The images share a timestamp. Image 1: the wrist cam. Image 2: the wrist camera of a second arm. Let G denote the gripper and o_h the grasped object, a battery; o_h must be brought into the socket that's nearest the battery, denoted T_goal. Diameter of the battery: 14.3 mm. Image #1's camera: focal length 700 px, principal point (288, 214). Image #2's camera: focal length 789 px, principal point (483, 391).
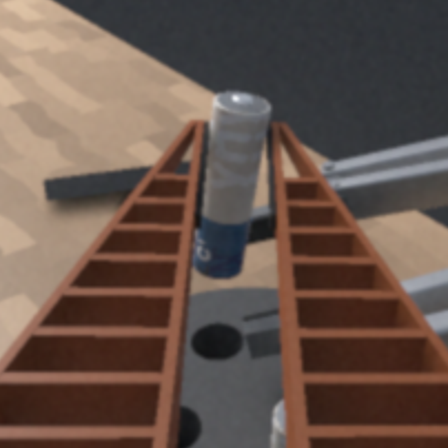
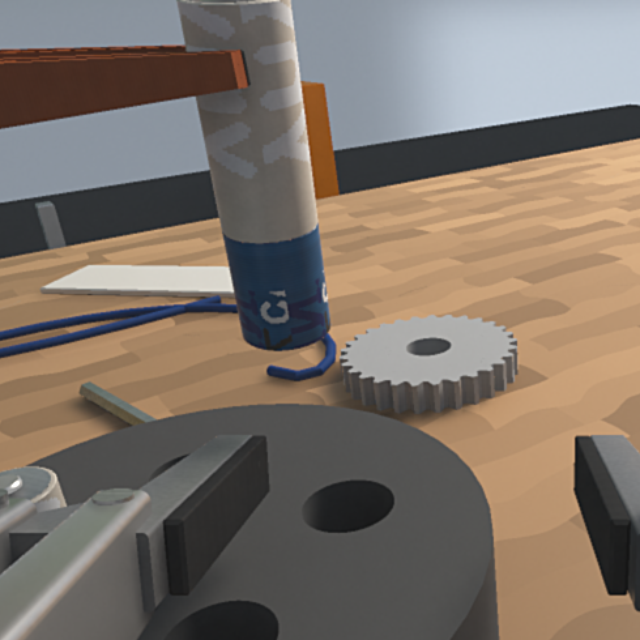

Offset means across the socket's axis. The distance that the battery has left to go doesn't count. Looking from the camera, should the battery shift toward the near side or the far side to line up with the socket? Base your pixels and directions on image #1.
Far side

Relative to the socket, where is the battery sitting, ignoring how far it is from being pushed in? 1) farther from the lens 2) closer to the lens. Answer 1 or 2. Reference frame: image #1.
2

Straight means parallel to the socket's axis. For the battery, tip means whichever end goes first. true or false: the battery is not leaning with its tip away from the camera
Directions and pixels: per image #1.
true

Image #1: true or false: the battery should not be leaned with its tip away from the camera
false

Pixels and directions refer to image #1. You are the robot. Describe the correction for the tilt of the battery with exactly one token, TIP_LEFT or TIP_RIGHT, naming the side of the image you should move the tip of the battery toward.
TIP_RIGHT
